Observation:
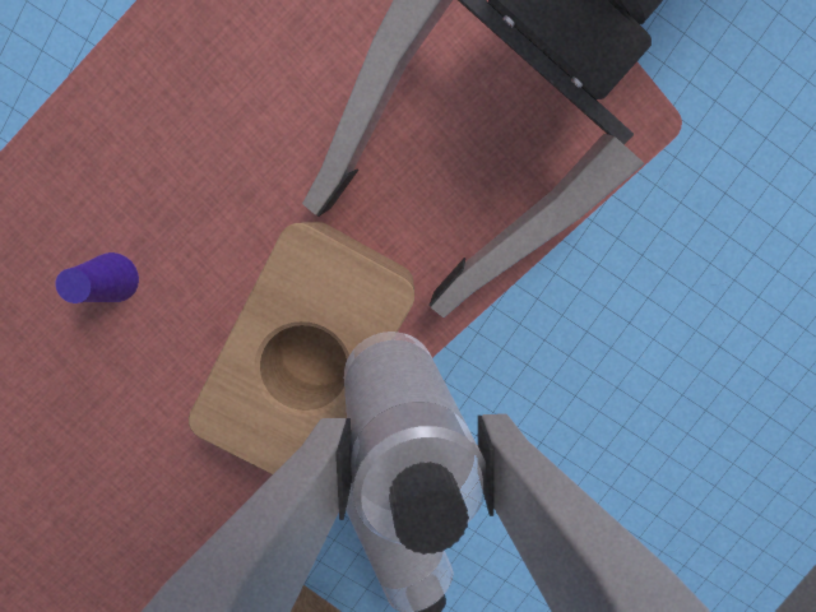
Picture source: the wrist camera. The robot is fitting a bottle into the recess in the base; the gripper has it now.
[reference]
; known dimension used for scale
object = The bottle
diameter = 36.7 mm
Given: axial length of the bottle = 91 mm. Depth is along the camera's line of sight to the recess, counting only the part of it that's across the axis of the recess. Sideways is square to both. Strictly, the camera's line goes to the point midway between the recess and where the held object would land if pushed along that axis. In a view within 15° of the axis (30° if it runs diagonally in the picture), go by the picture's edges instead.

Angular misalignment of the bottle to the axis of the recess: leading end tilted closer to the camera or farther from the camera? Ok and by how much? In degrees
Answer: closer, 2.8°
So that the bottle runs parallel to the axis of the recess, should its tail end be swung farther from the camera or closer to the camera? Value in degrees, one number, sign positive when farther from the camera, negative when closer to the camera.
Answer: -2.8
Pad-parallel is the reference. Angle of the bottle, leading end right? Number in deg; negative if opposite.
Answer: -8.4
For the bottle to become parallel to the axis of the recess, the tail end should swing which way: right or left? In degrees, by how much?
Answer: left, 10.5°
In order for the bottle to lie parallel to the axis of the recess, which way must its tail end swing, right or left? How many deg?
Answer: left, 10.5°
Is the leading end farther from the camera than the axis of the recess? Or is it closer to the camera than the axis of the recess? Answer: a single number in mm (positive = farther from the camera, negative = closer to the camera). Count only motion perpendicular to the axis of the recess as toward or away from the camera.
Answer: -16.0
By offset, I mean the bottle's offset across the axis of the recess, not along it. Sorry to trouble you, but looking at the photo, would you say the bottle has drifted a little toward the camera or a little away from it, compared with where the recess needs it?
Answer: toward
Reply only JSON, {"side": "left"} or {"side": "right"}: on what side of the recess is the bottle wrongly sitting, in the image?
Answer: {"side": "right"}
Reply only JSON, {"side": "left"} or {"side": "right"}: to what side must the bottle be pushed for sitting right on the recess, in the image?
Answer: {"side": "left"}
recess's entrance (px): (303, 369)
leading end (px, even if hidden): (389, 372)
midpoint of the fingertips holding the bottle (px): (414, 445)
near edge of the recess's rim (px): (319, 329)
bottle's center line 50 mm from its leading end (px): (407, 435)
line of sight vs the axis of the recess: 20.0°
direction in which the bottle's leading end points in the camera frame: [-0.15, -0.28, 0.95]
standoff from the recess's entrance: 10.2 mm
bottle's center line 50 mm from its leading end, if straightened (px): (383, 419)
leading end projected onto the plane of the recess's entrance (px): (389, 365)
